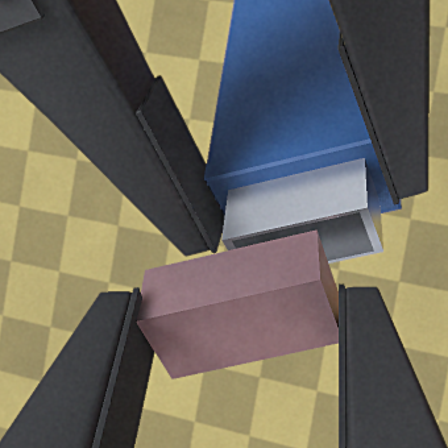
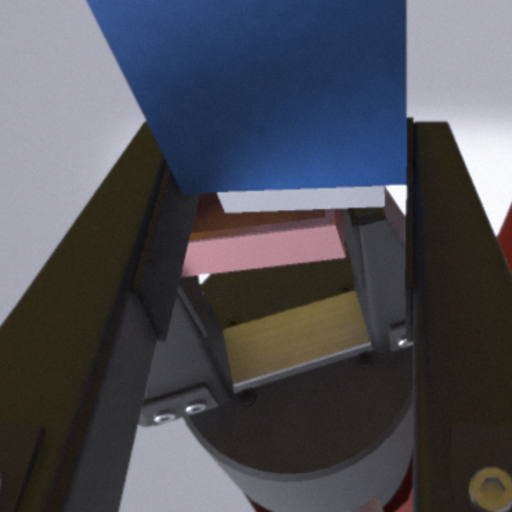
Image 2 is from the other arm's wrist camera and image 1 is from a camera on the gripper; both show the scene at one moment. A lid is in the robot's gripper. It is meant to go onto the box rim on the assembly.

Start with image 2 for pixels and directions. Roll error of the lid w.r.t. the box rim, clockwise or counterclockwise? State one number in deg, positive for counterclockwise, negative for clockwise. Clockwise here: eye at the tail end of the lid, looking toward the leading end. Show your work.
Across its leading end, its midline runs from (162, 207) to (333, 186)
Matched to the box rim, that would run from (162, 203) to (333, 190)
So it's rolled about 3° clockwise
Final answer: -3

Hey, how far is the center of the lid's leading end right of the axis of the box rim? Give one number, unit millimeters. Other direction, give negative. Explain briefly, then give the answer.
Leading end at (247, 197), box rim at (306, 179)
Gap along the axis ≈ 6.1 mm
Pushed straight on, it lands at (242, 182)
Its miss has a component of 62.0 px left
Scale that way ≈ 5.24 px/mm
Offset = 62.0 / 5.24 = 11.8 mm
Final answer: -11.8

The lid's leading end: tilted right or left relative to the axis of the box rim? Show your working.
Leading end at (247, 197)
10 mm back along its center line: (259, 221)
If it were straight, that would be at (255, 219)
The difference has a component of 2.7 px right
At about 4.87 px/mm, that's 2.7 / 4.87 = 0.6 mm
Its tail end leans asin(0.6 / 10) = 3° that way, so its leading end points left
Final answer: left

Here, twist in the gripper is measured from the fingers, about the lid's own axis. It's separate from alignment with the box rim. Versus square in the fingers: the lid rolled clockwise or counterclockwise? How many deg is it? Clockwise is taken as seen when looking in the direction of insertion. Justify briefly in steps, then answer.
Across its leading end, its midline runs from (162, 207) to (333, 186)
Square in the fingers, that would run from (162, 223) to (331, 171)
So it's rolled about 12° counterclockwise
Final answer: counterclockwise, 12°

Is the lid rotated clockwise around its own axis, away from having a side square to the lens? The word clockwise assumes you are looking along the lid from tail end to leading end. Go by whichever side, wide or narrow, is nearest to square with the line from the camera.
no

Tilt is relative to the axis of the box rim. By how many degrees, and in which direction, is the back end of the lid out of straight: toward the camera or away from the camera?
5°, toward the camera

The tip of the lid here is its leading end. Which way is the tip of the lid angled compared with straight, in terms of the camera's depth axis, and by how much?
Away from the camera, 5°

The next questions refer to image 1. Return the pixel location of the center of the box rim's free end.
(303, 246)

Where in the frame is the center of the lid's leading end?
(244, 280)

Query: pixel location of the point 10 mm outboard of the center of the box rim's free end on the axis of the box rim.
(302, 283)

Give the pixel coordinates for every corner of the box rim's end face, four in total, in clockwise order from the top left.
(221, 240), (367, 207), (383, 251), (245, 281)

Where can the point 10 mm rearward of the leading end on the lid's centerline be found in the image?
(242, 316)

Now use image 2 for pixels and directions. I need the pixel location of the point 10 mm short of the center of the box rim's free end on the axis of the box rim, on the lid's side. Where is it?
(311, 203)

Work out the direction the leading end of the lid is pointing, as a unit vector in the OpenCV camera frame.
[-0.07, -0.60, -0.80]

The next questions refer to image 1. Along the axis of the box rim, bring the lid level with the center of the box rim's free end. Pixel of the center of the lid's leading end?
(246, 258)

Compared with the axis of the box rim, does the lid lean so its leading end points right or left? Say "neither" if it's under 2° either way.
left

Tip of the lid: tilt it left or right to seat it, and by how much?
Right by 3°
